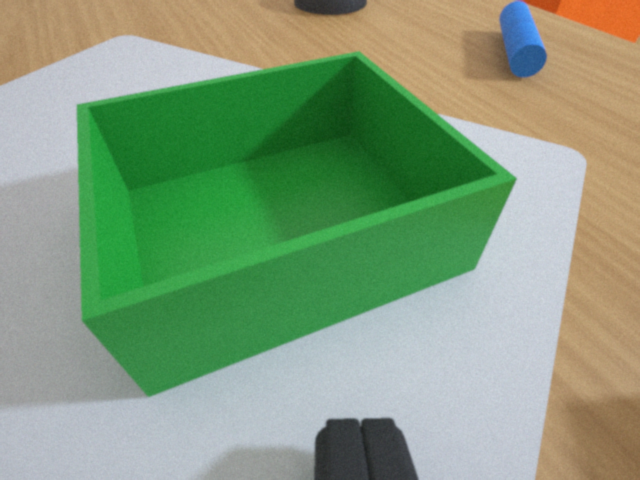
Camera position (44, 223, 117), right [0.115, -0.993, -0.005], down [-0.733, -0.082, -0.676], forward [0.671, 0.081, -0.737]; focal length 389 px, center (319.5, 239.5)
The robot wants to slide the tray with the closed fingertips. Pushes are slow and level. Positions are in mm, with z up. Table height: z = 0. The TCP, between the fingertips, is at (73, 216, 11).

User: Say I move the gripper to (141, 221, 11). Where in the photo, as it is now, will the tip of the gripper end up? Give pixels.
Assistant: (356, 243)

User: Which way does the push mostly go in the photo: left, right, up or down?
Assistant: up

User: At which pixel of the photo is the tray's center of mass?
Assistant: (277, 199)

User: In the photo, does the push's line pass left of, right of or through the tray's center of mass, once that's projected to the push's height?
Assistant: Right of it

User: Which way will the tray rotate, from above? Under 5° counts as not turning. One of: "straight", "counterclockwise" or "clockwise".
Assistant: counterclockwise

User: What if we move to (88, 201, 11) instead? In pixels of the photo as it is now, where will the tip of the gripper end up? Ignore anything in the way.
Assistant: (417, 391)

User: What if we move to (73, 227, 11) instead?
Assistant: (316, 438)

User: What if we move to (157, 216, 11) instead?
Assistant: (369, 213)

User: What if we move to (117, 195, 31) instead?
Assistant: (449, 263)
